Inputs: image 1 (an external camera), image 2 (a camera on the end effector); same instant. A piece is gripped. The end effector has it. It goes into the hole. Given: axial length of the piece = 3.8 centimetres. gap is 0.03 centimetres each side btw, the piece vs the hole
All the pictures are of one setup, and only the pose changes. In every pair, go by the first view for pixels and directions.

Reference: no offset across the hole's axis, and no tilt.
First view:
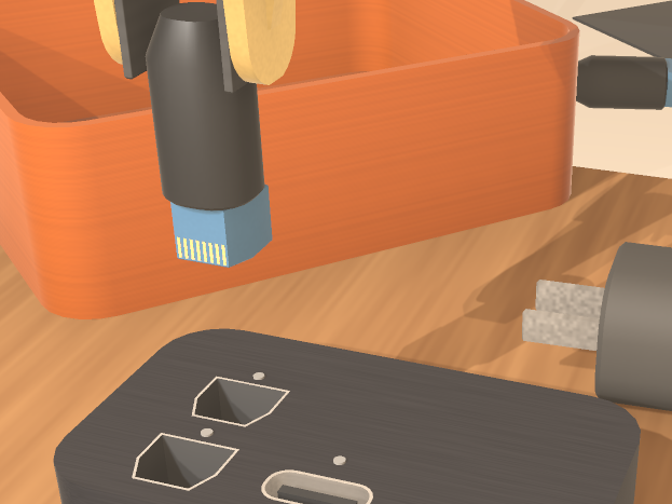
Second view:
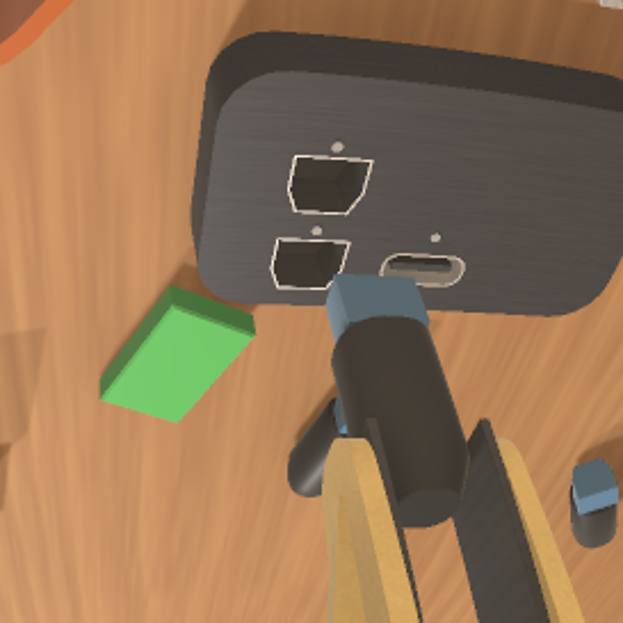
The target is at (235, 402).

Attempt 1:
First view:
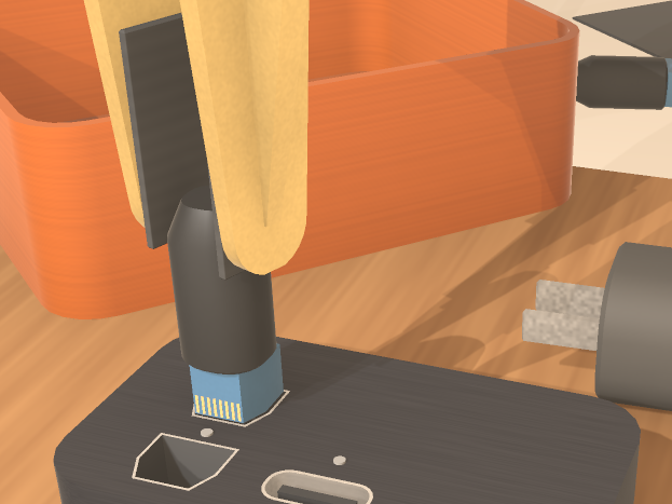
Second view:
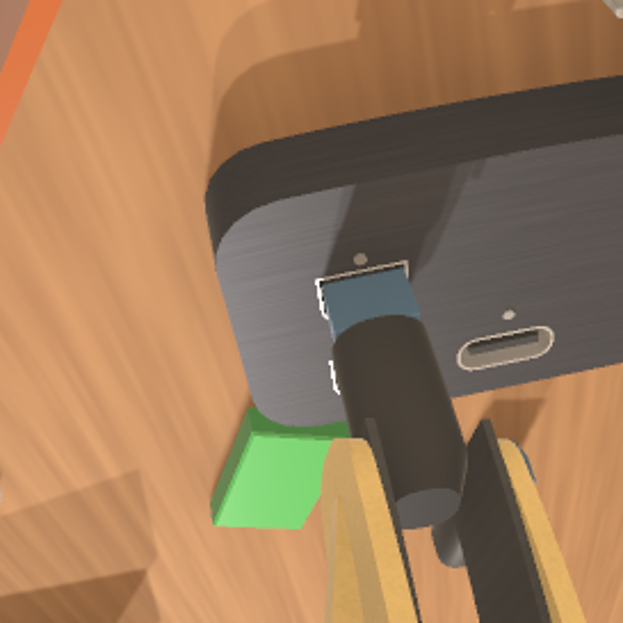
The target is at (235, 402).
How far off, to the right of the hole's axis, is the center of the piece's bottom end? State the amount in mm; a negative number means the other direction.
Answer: 0

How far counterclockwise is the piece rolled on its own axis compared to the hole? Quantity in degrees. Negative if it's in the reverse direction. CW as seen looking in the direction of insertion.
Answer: 0.0

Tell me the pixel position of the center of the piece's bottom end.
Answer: (235, 402)

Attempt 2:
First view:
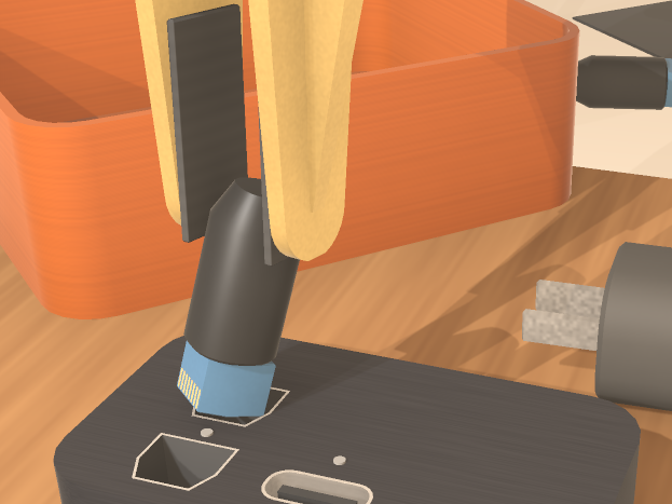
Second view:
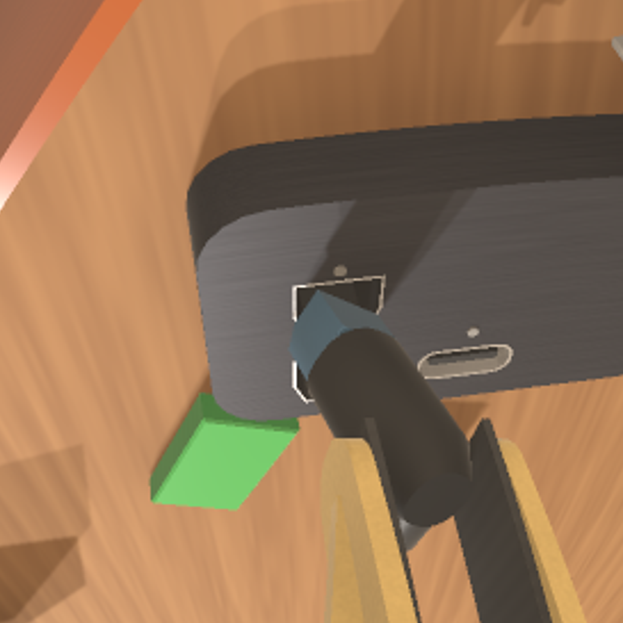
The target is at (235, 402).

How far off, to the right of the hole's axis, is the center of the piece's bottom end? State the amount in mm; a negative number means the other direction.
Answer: -3

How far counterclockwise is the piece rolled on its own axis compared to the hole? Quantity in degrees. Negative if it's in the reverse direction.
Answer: -38.8

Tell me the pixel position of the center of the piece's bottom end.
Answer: (217, 399)

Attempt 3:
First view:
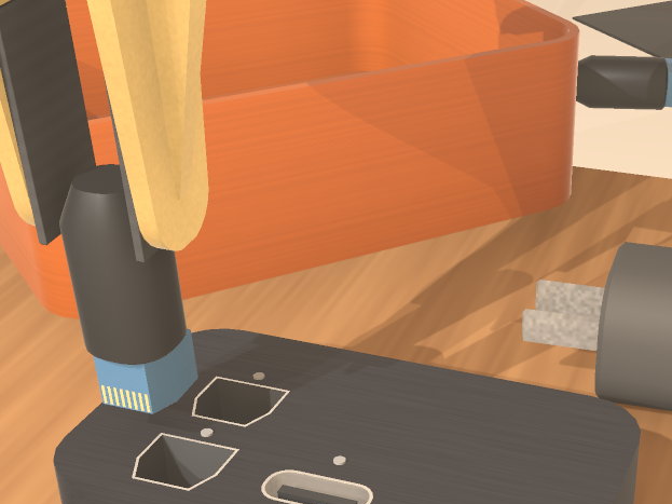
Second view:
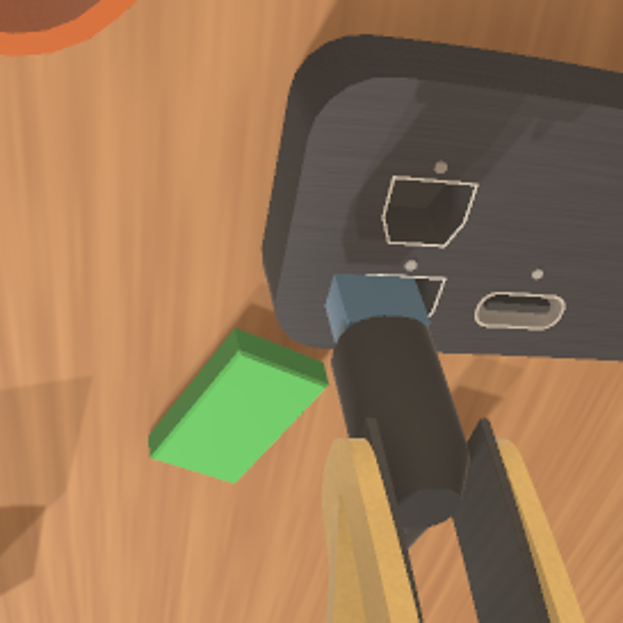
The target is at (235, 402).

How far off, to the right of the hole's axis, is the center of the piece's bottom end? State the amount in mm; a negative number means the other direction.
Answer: -14

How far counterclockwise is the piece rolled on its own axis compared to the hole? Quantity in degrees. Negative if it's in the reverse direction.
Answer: 0.0

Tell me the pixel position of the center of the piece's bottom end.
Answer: (146, 390)

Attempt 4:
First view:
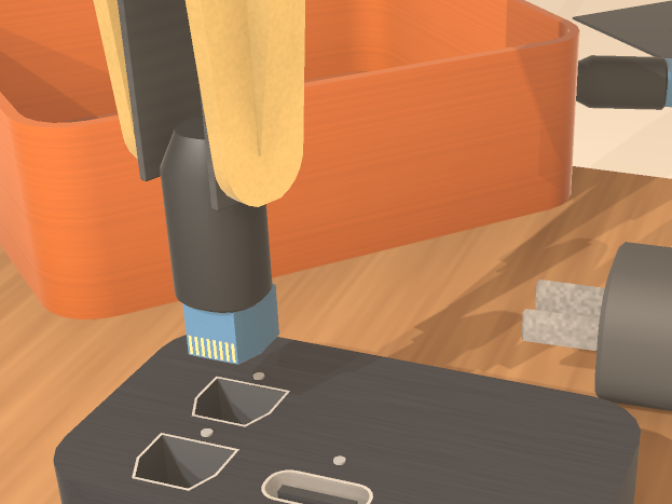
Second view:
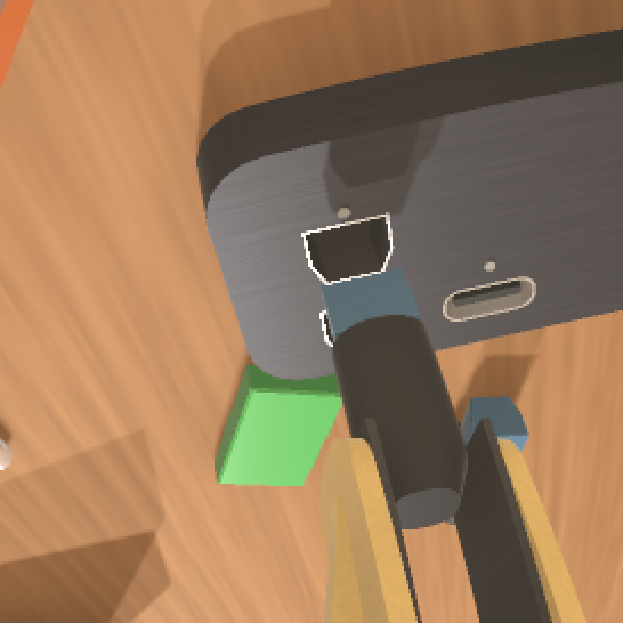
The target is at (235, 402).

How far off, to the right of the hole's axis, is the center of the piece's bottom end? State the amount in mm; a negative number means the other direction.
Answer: 0

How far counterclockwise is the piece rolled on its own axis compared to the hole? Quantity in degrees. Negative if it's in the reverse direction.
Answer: 0.0

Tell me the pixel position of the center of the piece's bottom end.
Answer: (229, 344)
